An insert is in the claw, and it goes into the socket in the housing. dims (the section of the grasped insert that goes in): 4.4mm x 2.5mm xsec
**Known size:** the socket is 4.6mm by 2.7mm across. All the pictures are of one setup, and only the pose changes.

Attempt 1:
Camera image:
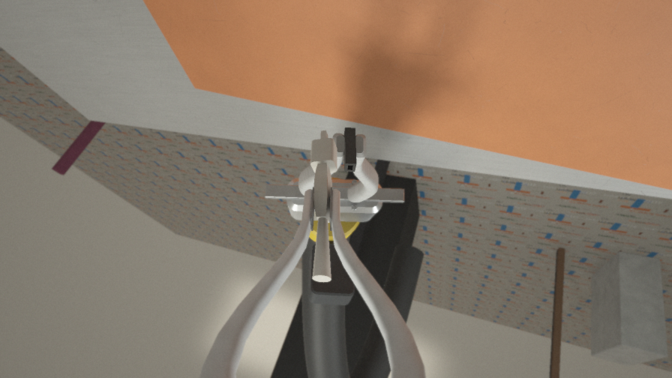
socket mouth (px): (350, 167)

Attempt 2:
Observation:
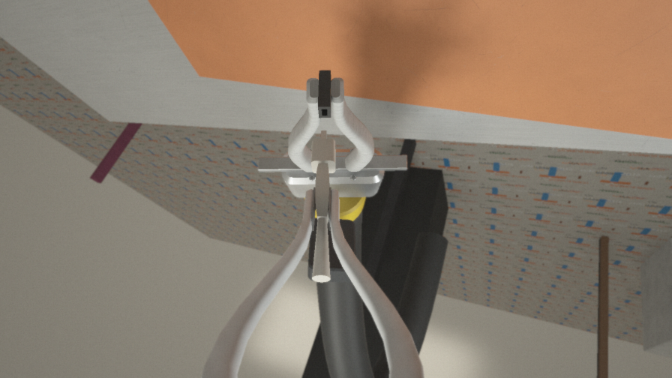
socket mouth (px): (324, 112)

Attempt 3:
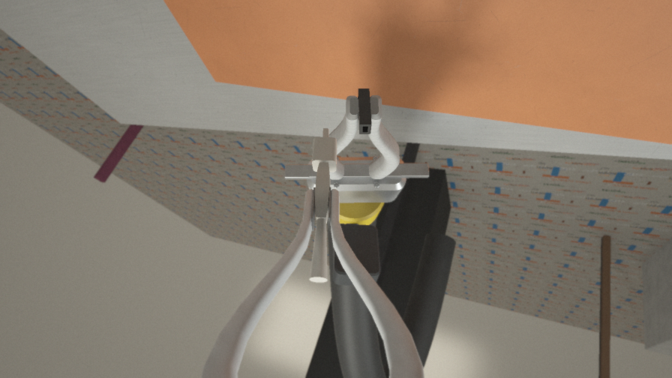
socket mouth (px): (365, 129)

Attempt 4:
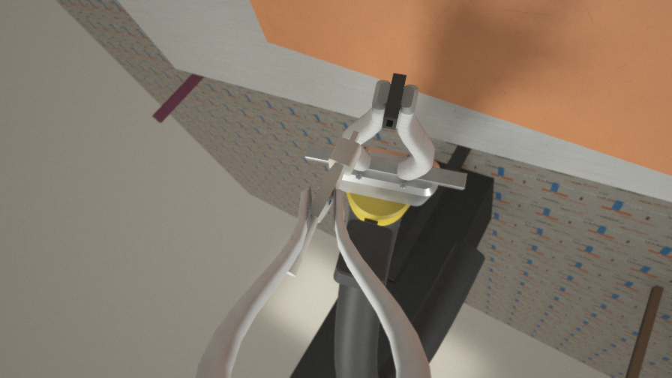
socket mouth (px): (389, 123)

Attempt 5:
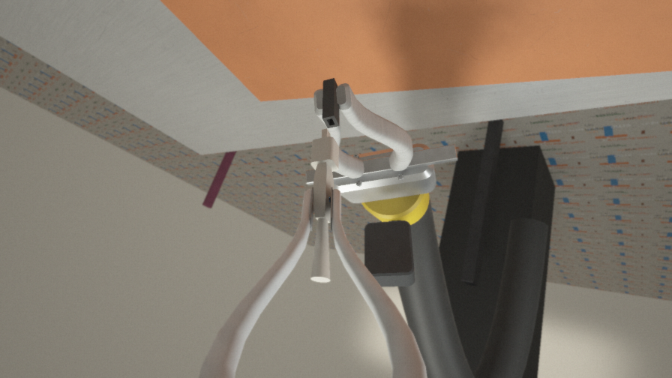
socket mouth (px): (330, 122)

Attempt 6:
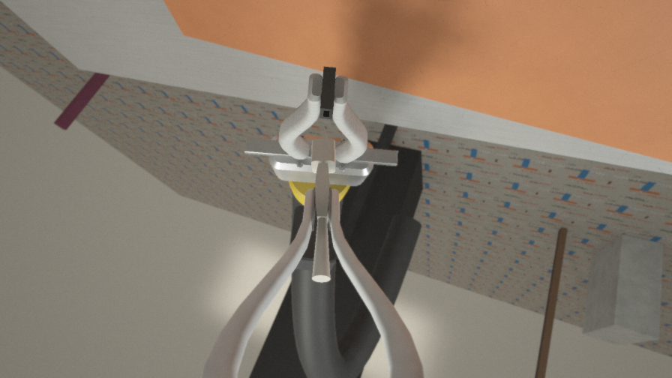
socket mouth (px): (326, 113)

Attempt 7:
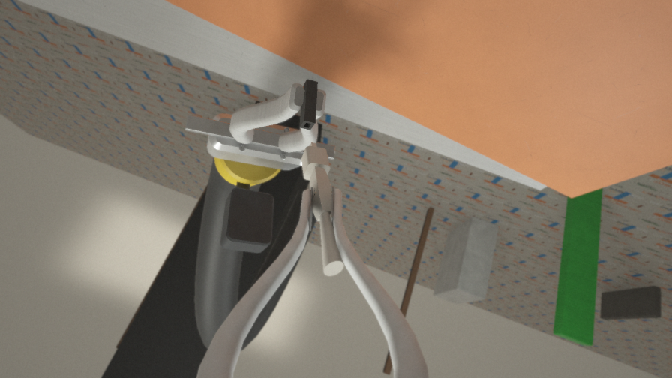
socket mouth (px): (307, 125)

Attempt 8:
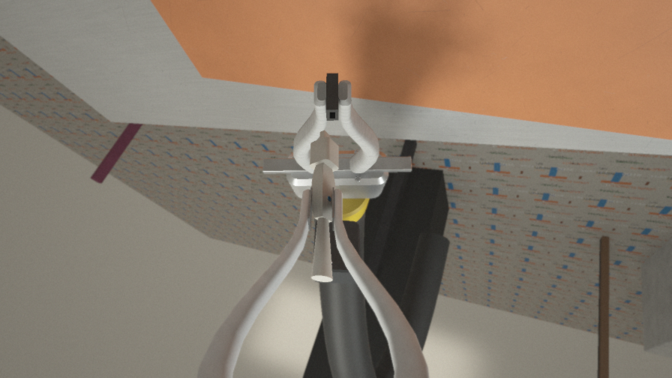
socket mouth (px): (332, 115)
